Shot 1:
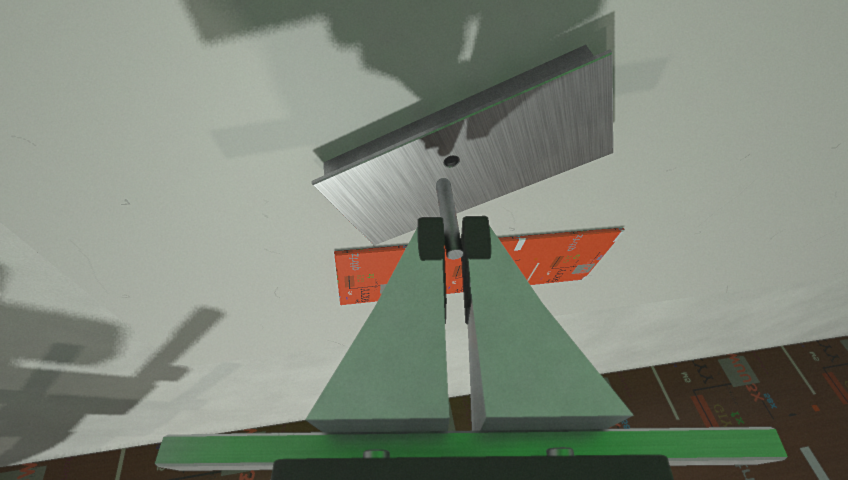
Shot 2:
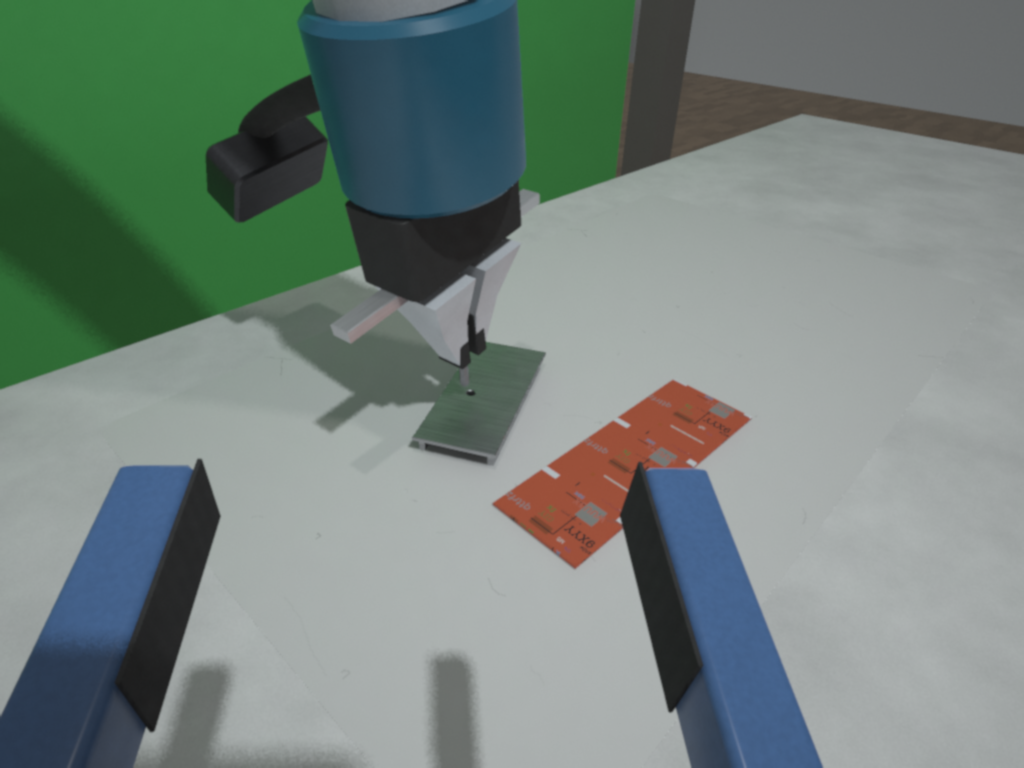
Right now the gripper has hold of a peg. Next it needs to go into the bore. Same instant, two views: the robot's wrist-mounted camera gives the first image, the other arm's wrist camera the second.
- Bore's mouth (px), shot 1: [451, 161]
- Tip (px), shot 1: [442, 180]
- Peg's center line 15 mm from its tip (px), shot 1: [448, 217]
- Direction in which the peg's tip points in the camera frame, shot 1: [-0.10, -0.82, 0.56]
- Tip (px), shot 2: [465, 385]
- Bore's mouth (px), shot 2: [470, 392]
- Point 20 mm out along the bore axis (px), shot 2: [470, 361]
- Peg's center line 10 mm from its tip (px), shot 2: [463, 370]
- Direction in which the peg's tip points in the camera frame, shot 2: [0.03, 0.78, 0.62]
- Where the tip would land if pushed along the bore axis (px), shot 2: [465, 396]
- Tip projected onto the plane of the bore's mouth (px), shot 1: [437, 163]
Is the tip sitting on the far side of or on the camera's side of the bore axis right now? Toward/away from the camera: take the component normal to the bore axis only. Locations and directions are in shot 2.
Camera's side
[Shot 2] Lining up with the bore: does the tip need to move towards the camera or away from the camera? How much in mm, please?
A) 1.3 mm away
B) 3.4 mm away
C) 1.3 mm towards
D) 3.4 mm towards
B
